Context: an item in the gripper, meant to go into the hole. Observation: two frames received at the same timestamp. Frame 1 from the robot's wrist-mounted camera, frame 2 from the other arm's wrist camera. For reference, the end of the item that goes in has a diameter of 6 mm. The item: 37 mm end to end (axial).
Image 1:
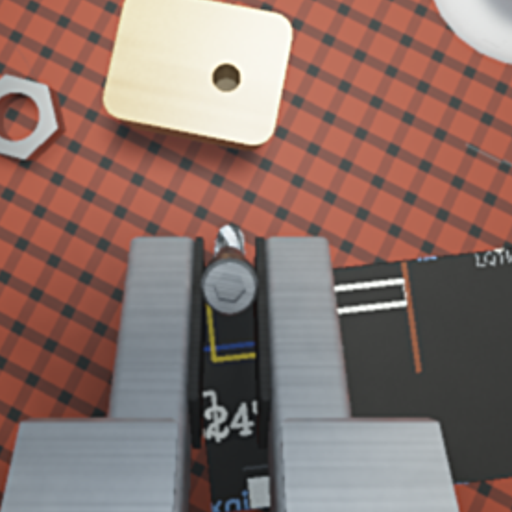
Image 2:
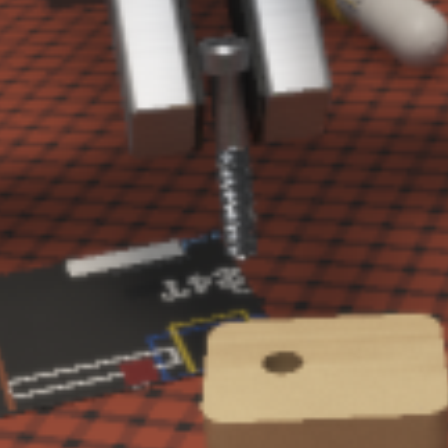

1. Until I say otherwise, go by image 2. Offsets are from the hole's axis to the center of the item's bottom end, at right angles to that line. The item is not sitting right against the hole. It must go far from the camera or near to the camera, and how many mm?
Near to the camera, by 34.9 mm.
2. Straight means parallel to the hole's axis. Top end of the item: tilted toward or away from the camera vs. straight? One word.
away
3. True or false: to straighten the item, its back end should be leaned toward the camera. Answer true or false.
true
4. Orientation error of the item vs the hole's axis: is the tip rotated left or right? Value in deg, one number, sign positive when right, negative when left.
1
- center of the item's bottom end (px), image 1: (229,239)
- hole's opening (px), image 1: (226,77)
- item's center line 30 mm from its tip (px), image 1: (229,276)
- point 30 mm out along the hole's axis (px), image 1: (226,51)
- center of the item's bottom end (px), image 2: (241,252)
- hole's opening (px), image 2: (282,362)
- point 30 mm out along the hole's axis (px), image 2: (271,191)
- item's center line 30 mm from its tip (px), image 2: (226,84)
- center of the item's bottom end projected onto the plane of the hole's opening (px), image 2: (242,261)
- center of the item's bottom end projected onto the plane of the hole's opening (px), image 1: (229,238)
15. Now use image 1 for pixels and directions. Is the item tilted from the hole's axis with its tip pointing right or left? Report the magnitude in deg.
0°
